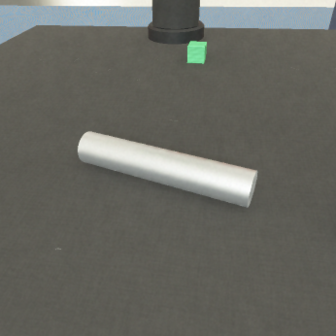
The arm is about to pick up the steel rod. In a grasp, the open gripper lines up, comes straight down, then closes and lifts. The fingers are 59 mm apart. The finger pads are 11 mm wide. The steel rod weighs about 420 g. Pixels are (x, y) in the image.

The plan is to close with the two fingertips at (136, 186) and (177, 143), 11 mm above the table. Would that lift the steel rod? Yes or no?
Yes
